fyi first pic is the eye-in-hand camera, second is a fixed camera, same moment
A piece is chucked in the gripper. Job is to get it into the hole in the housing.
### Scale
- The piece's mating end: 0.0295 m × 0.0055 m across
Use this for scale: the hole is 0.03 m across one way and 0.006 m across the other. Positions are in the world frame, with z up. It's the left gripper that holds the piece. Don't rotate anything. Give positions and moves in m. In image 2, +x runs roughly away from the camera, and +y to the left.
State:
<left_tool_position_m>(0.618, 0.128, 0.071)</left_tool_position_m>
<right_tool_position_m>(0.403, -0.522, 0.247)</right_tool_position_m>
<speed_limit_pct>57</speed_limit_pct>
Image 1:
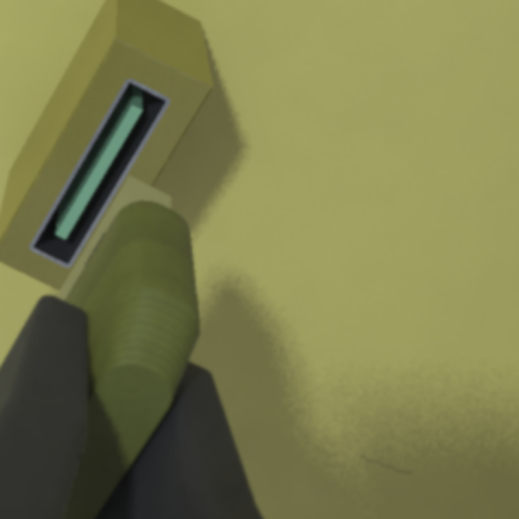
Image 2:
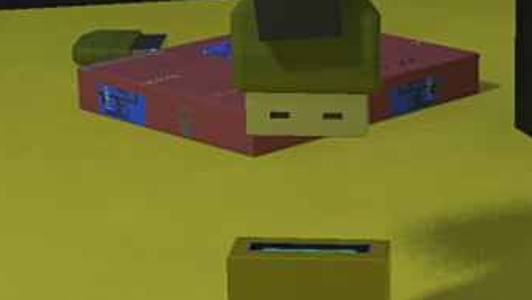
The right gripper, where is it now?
(0.403, -0.522, 0.247)

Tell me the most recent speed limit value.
57%
